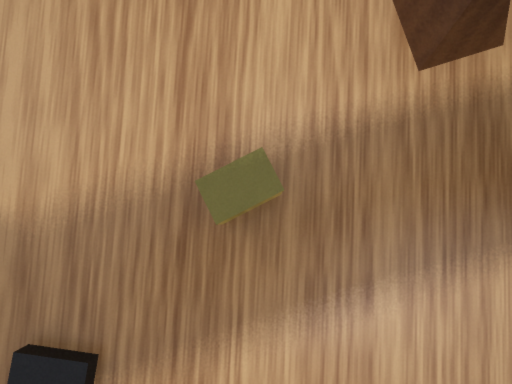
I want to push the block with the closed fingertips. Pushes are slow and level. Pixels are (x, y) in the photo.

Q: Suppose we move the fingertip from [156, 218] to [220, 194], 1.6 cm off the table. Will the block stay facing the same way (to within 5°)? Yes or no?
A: Yes
